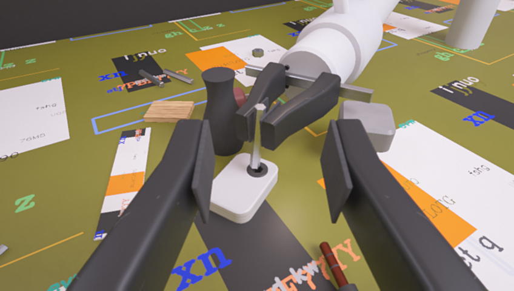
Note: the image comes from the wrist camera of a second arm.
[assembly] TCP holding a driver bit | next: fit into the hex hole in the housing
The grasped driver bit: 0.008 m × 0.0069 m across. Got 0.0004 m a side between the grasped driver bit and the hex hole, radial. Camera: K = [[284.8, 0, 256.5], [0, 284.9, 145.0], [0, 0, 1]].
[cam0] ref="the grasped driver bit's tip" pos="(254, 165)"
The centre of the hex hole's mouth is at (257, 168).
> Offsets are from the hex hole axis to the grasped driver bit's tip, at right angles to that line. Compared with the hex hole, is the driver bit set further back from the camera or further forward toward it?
Further forward
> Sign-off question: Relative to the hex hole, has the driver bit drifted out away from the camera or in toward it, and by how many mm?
In toward the camera, 2.5 mm
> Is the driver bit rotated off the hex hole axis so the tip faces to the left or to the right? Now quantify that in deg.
5° left
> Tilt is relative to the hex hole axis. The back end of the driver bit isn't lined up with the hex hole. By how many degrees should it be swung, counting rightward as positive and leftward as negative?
-5°
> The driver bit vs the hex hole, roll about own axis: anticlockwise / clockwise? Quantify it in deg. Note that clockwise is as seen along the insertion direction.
Hard to tell from this view: somewhere between 26° clockwise and 8° anticlockwise. A closer look or another angle would help.
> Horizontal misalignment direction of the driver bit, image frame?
left
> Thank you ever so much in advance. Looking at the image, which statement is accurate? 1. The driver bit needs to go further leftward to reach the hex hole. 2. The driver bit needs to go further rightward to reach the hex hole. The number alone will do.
2
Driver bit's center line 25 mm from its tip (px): (257, 141)
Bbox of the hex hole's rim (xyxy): [252, 165, 262, 172]
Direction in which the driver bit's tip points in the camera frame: [-0.07, 0.77, 0.64]
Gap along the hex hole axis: 5.6 mm
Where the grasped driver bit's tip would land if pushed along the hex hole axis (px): (254, 170)
